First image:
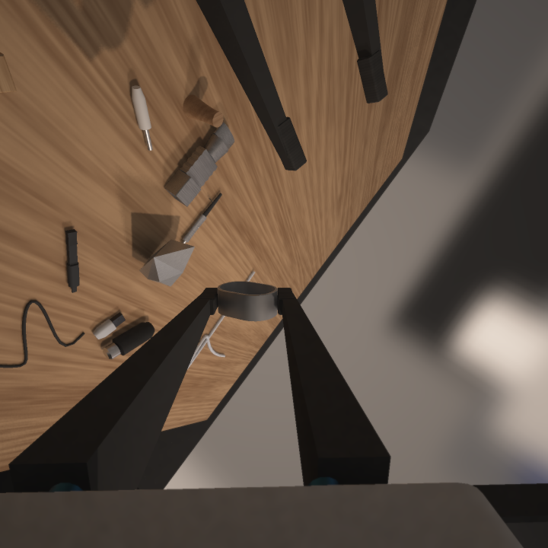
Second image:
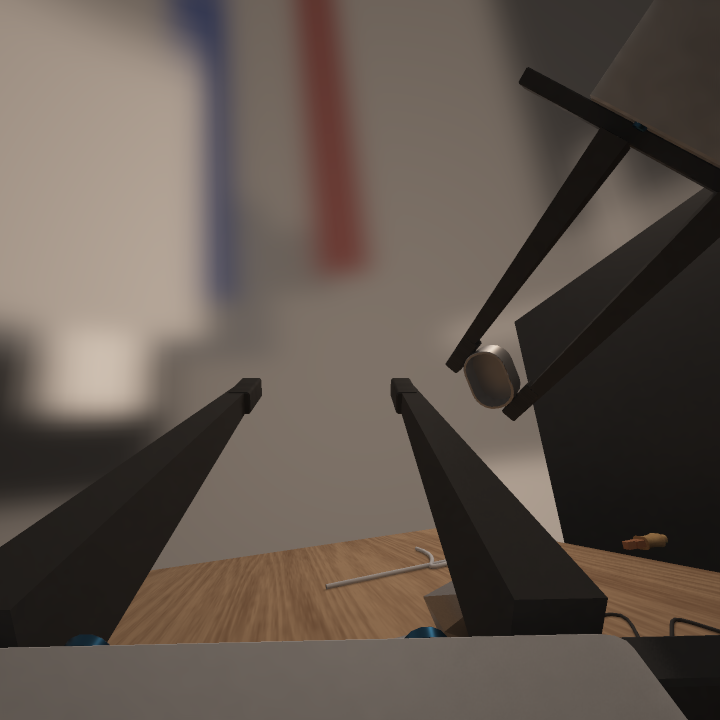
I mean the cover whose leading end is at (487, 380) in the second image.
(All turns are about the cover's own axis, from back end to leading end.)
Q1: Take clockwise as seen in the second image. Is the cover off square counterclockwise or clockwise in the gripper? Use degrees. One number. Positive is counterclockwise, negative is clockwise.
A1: -32

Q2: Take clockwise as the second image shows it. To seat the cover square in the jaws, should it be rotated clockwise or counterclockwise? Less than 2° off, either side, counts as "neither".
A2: counterclockwise

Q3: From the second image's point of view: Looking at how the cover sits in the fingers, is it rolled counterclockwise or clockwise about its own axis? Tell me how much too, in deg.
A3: clockwise, 32°
